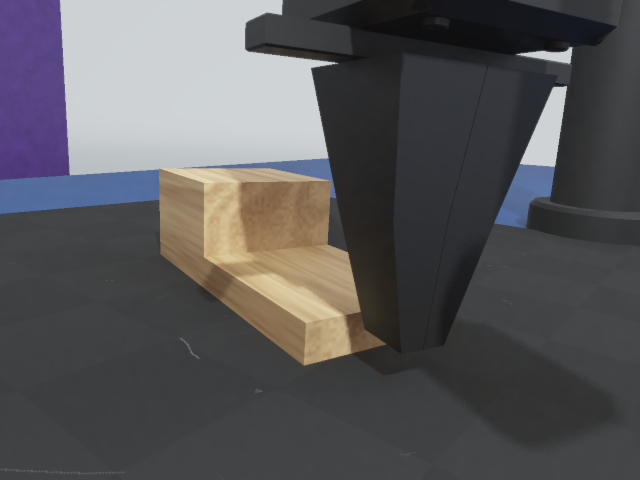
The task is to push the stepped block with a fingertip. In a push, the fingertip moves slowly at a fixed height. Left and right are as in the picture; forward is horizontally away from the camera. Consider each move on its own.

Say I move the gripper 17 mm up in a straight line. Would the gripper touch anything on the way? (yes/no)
no

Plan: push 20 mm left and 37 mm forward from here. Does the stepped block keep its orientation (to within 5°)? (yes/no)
yes

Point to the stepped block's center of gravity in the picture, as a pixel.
[259, 236]

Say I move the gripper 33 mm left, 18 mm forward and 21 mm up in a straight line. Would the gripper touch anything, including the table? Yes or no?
No
